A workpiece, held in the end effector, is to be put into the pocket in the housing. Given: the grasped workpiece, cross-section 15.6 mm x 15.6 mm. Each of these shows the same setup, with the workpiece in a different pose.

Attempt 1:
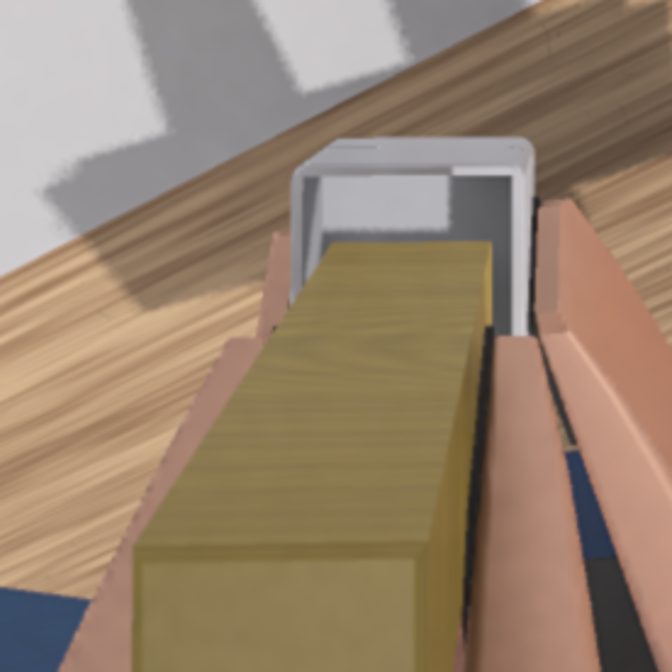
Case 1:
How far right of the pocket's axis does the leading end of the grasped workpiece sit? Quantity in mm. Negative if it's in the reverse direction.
1.3

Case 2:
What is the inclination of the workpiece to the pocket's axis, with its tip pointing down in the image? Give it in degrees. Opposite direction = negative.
-1.7

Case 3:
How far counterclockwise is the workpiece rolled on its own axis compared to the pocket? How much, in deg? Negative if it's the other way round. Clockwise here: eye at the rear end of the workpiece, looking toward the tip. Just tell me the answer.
0.0

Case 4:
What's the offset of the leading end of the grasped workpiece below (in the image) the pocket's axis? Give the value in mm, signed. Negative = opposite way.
2.4

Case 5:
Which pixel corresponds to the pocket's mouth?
(407, 282)

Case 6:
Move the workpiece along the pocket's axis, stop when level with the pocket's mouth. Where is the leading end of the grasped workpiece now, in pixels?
(419, 305)

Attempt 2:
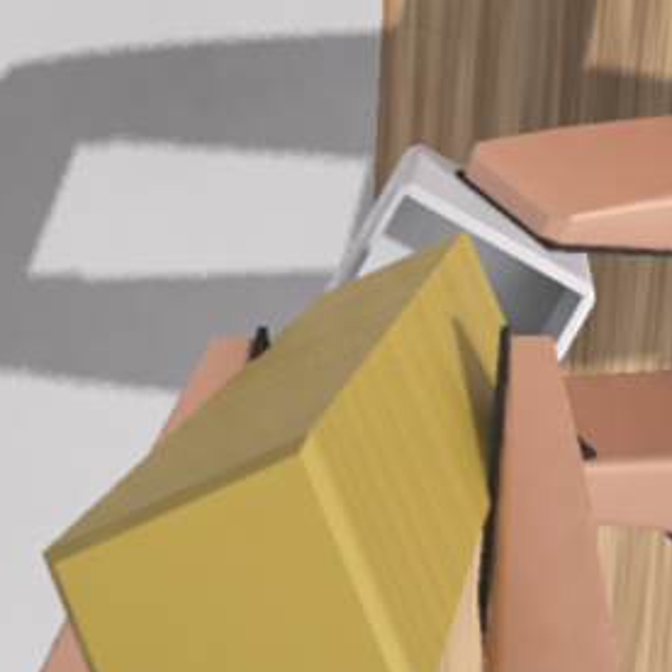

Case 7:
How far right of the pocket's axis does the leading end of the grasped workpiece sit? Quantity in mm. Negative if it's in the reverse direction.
-1.7

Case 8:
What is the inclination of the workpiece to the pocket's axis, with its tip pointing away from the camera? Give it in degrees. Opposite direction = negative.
4.0

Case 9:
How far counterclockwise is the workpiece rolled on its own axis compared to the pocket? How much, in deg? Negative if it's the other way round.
-35.9

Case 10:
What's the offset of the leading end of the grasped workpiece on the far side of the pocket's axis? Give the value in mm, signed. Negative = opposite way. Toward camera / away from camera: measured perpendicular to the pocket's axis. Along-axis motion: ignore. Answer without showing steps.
-2.4

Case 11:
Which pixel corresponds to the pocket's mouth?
(442, 335)

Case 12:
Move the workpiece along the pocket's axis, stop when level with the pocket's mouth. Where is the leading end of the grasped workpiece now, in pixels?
(429, 310)

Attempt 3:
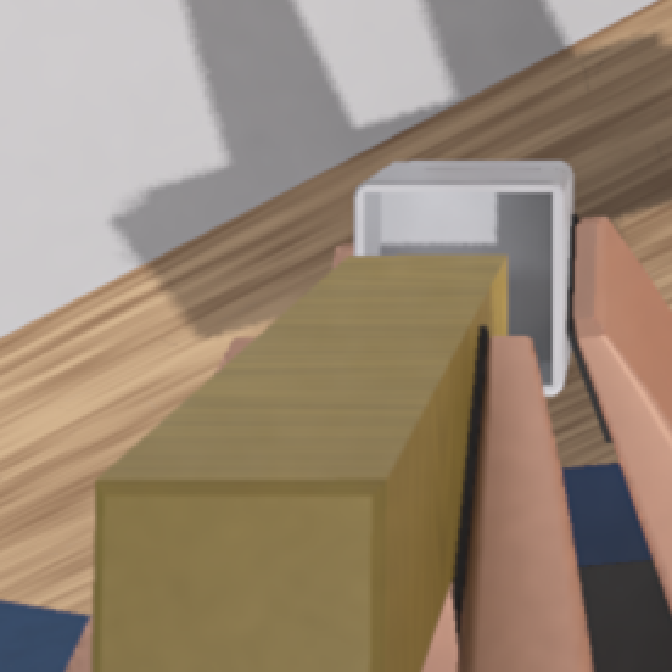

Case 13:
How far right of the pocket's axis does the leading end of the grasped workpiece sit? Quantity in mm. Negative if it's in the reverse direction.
0.0

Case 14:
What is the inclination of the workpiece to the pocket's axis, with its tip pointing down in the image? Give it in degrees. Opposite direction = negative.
0.0

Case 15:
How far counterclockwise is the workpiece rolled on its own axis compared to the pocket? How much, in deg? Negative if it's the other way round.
0.0

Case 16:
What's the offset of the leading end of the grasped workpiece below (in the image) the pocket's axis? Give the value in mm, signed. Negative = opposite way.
0.0

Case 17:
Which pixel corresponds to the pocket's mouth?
(458, 288)

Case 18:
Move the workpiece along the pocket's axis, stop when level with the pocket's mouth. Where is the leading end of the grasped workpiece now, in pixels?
(458, 288)

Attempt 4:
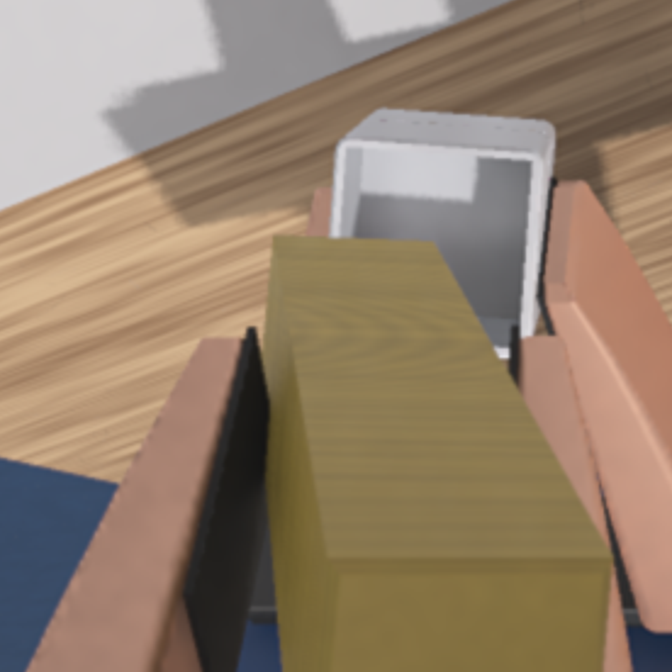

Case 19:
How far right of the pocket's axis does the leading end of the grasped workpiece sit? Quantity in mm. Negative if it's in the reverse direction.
-4.6

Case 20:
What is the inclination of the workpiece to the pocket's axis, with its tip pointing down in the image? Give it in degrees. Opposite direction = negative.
-0.8

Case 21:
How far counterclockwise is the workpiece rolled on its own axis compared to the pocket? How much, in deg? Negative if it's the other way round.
-1.1

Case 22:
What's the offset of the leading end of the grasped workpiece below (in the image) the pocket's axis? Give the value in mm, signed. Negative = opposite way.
0.5

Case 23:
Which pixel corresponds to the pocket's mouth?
(432, 247)

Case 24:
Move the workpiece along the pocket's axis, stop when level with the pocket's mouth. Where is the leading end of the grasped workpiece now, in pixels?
(391, 251)

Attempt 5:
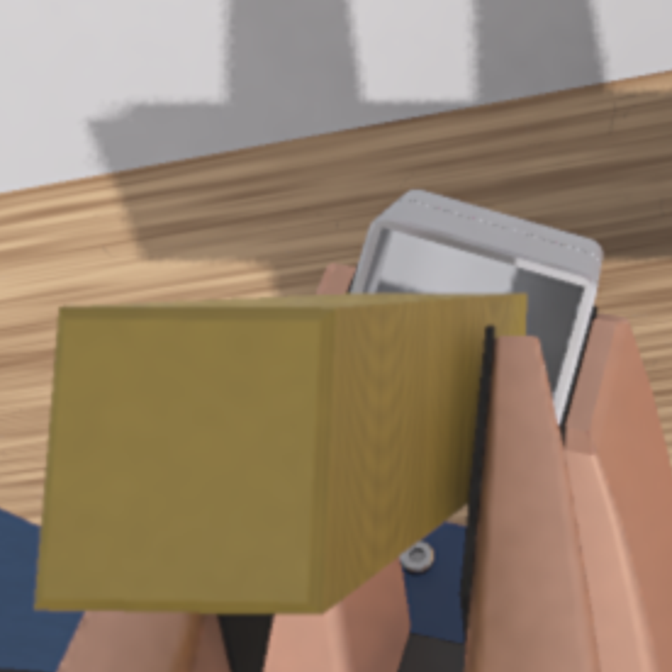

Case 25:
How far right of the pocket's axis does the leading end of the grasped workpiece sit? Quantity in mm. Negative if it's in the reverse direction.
0.0

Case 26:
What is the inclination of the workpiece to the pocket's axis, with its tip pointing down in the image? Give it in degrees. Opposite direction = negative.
9.1

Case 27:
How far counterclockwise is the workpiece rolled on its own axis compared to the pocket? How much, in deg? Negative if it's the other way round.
16.1

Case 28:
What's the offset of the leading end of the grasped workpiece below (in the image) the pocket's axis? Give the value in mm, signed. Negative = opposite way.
0.3

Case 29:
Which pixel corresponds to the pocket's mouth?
(453, 361)

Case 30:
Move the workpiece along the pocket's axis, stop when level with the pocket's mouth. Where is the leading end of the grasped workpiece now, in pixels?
(453, 364)

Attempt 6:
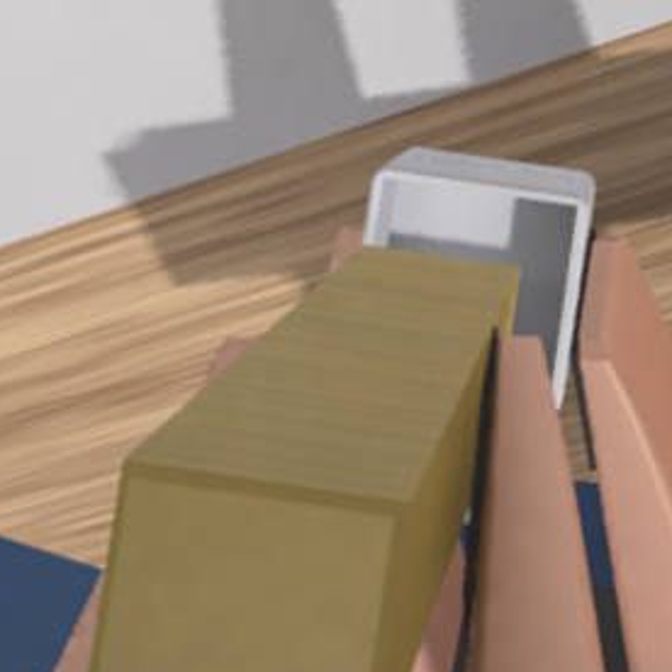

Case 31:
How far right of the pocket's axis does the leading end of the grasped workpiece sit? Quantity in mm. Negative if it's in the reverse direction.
-1.5

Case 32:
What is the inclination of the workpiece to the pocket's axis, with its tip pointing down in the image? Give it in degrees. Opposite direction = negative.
0.0

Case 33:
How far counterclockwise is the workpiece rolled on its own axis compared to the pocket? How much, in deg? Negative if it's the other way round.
0.0

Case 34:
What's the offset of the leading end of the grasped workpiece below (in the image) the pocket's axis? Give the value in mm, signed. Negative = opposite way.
1.1

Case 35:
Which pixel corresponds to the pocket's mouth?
(465, 291)

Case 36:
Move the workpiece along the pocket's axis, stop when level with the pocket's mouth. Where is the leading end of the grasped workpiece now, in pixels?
(451, 301)

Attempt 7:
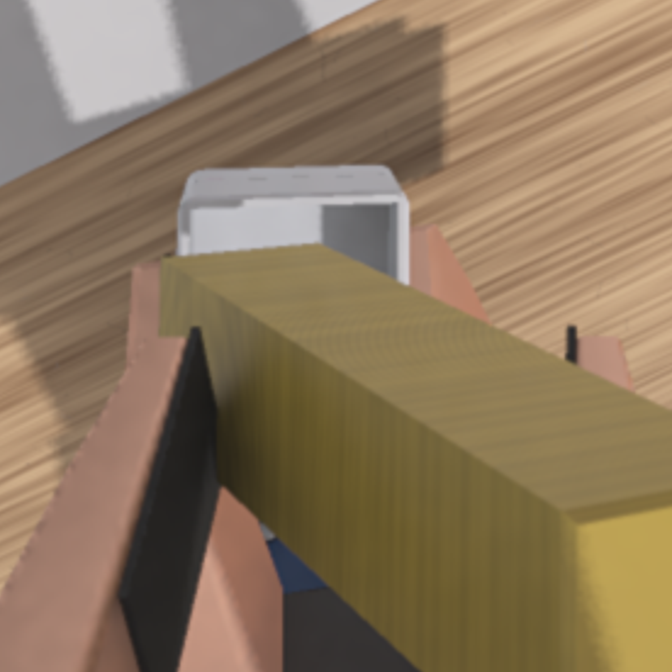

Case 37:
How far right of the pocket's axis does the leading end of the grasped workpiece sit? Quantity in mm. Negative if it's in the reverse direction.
-5.7

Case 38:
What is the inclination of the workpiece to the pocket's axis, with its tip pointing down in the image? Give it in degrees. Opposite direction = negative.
-1.6

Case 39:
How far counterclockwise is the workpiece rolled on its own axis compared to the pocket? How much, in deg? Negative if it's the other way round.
0.0

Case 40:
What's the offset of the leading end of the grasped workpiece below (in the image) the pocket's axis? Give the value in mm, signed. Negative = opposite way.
-1.0

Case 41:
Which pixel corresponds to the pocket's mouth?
(294, 309)

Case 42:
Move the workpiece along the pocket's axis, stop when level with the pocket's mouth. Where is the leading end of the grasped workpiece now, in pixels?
(238, 302)

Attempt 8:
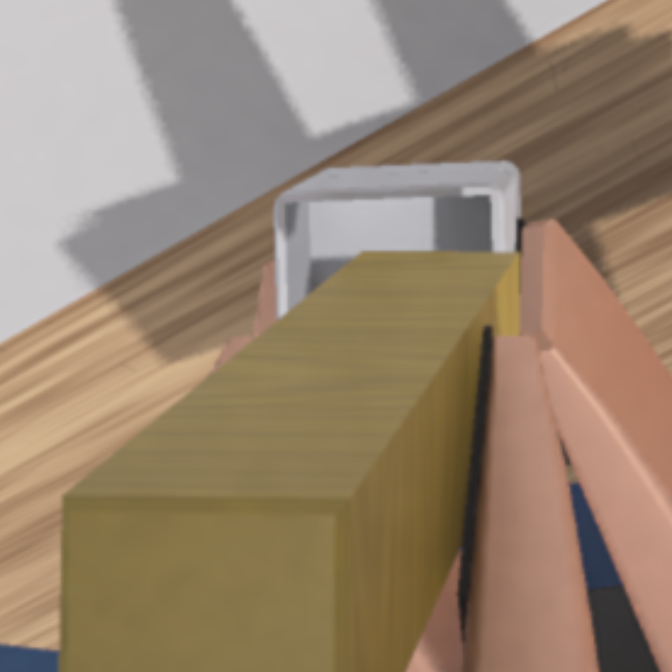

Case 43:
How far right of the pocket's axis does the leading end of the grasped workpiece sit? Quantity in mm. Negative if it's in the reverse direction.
6.4

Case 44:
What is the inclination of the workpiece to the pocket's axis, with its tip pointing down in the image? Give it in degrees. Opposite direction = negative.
-1.0

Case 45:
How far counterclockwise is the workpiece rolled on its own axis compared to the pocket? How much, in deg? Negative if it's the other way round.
-2.1

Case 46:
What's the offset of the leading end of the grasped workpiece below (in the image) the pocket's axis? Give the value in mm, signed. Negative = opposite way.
0.9

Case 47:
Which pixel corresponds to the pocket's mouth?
(390, 304)

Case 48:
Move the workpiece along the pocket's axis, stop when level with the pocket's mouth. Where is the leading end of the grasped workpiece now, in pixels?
(452, 313)
